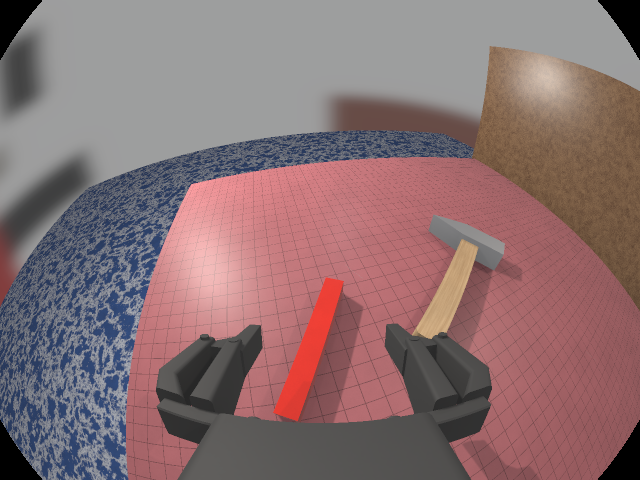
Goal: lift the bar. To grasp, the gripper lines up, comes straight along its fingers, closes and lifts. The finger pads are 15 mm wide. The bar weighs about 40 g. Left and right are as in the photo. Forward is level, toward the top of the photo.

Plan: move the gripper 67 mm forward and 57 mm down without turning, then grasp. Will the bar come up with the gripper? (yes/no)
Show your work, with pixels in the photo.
Open fingertips: [286, 299] and [360, 298]
Their height above the table: 11 mm
Way in: clear.
The fingers overlap it by 22 mm from their tips.
Width at the pads: 24 mm
Once gripped, the pads press on it head-on.
Weight: about 40 g
Center of mass: [314, 344]
The pads can hold that.
Answer: yes

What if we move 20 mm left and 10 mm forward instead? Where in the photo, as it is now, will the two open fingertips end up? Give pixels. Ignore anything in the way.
[233, 319] and [349, 322]

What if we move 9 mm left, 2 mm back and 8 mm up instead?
[242, 331] and [372, 333]
